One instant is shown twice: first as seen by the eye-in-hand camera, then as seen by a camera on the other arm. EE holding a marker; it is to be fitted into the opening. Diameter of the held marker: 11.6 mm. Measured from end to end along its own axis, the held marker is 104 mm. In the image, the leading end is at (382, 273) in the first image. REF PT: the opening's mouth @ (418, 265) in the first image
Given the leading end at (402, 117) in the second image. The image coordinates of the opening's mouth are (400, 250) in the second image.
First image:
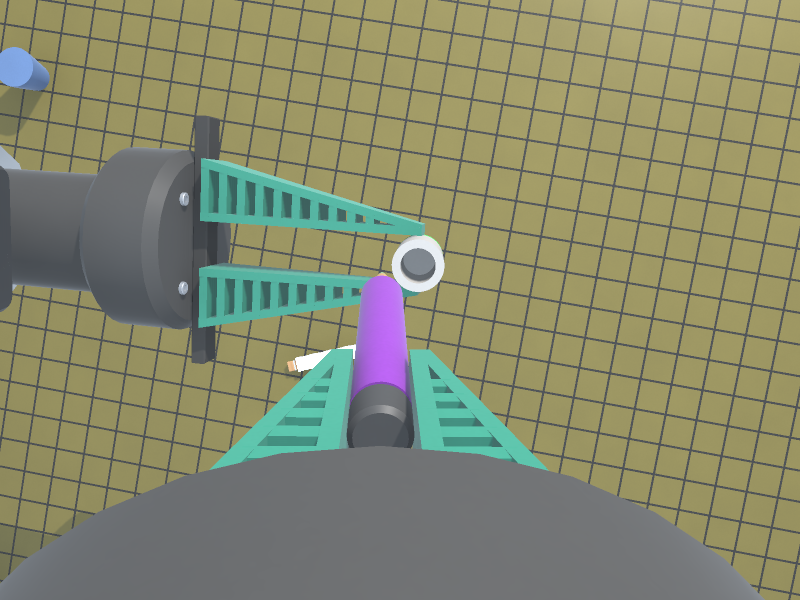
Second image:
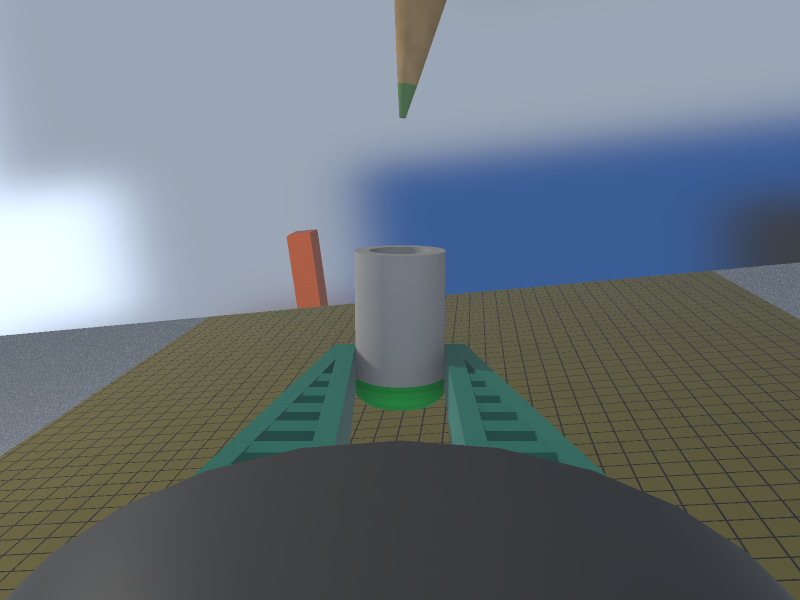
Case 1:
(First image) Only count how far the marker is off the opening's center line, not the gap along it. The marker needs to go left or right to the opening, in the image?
Right
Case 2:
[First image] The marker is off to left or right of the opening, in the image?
Left
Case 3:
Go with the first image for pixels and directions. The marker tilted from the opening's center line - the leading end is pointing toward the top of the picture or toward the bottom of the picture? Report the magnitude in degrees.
8.8° up
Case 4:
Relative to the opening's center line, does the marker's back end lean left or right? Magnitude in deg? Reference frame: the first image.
3.9° right
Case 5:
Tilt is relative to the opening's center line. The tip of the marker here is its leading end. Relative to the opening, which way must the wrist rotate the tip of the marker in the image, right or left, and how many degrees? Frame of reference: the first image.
Right, 3.9 degrees
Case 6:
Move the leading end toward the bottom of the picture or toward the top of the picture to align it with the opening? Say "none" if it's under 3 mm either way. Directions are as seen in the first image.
none
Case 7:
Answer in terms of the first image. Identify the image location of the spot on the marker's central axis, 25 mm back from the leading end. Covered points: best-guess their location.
(381, 298)
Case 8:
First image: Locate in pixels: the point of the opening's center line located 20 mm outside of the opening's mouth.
(416, 272)
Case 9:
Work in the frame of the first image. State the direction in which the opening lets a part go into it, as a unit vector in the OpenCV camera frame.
[0.05, -0.16, 0.99]
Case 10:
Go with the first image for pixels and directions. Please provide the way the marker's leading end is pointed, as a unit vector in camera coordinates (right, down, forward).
[-0.02, -0.31, 0.95]
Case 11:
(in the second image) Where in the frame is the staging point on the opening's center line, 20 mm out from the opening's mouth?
(400, 147)
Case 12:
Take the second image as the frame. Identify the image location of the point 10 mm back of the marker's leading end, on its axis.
(410, 60)
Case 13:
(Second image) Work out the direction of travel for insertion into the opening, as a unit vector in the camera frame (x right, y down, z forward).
[0.00, 0.98, 0.19]
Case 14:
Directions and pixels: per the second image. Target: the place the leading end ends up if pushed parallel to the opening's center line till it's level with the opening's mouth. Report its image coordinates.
(402, 256)
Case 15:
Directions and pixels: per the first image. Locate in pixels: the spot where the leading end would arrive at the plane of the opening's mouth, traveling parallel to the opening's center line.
(387, 265)
